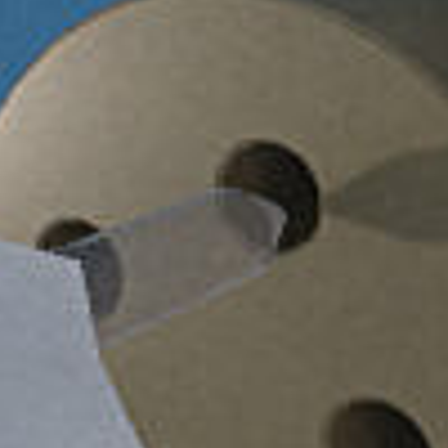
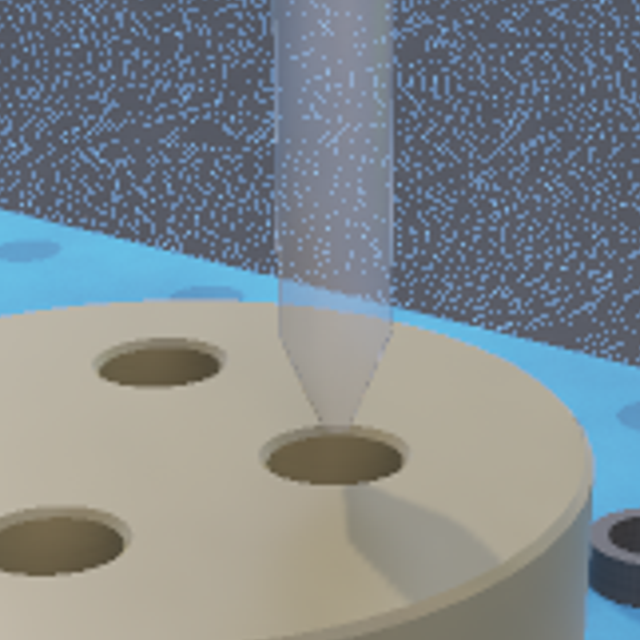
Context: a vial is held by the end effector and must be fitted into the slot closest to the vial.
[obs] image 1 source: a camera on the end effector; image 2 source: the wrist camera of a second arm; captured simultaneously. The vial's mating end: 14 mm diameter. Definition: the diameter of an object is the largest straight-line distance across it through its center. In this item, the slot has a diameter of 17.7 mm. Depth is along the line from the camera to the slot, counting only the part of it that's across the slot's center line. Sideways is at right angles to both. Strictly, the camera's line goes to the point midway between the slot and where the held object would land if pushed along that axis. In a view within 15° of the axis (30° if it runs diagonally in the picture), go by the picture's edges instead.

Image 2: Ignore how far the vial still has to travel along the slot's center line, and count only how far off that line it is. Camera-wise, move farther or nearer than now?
Farther
